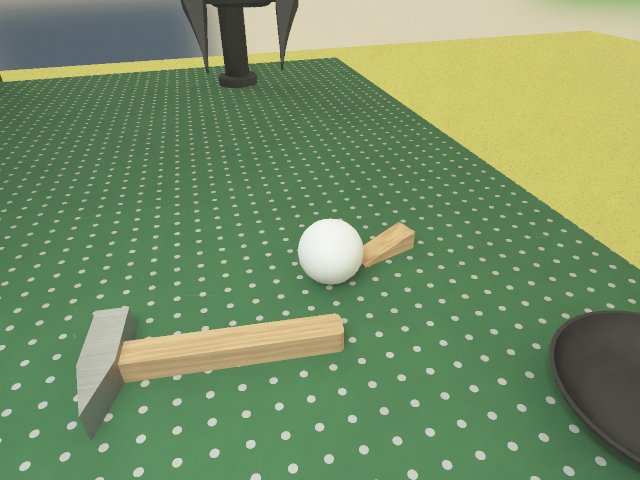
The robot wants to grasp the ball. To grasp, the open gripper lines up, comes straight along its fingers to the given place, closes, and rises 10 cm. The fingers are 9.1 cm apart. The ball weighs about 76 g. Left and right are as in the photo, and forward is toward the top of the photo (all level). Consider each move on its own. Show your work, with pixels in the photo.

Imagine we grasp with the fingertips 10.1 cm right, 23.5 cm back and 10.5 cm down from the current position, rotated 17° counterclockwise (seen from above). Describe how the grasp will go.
Open fingertips: [283, 253] and [371, 230]
Their height above the table: 4.2 cm
Way in: clear.
The fingers overlap it by 2.3 cm from their tips.
Width at the pads: 5.9 cm
Once gripped, the pads press on it about 15° from head-on.
Weight: about 76 g
Center of mass: [330, 251]
The pads can hold that.
Answer: It's held firmly, and lifts cleanly.

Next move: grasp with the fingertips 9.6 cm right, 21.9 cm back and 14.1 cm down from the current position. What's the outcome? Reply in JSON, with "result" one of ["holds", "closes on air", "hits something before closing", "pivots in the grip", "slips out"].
Open fingertips: [279, 266] and [368, 258]
Their height above the table: 0.6 cm
Way in: a finger hits the wedge at [368, 250].
Answer: {"result": "hits something before closing"}

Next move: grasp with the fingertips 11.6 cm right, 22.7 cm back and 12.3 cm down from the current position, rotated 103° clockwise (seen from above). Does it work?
Open fingertips: [341, 281] and [347, 227]
Their height above the table: 2.5 cm
Way in: clear.
The fingers overlap it by 2.5 cm from their tips.
Width at the pads: 5.7 cm
Once gripped, the pads press on it about 20° from head-on.
Weight: about 76 g
Center of mass: [330, 251]
The pads can hold that.
Answer: Yes

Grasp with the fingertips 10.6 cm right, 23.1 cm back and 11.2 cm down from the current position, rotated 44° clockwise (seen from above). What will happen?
Open fingertips: [298, 230] and [375, 262]
Their height above the table: 3.5 cm
Way in: clear.
The fingers overlap it by 2.5 cm from their tips.
Width at the pads: 5.9 cm
Once gripped, the pads press on it about 10° from head-on.
Weight: about 76 g
Center of mass: [330, 251]
The pads can hold that.
Answer: It's held firmly, and lifts cleanly.

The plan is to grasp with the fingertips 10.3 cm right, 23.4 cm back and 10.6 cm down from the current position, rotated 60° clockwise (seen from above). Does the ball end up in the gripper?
Open fingertips: [303, 222] and [363, 263]
Their height above the table: 4.2 cm
Way in: clear.
The fingers overlap it by 2.3 cm from their tips.
Width at the pads: 5.9 cm
Once gripped, the pads press on it about 15° from head-on.
Weight: about 76 g
Center of mass: [330, 251]
The pads can hold that.
Answer: Yes.

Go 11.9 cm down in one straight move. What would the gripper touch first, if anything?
Path of the gripper's tip: [244, 68] to [254, 157]
Height above the table: 14.7 cm to 2.9 cm
Nothing is in the way.
Answer: Nothing

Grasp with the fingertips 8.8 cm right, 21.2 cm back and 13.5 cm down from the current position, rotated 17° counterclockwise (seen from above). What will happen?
Open fingertips: [274, 265] and [355, 242]
Their height above the table: 1.3 cm
Way in: clear.
The fingers overlap it by 1.1 cm from their tips.
They only catch its edge, so the first finger pushes it aside.
Answer: A finger catches its edge, and pushes it aside.
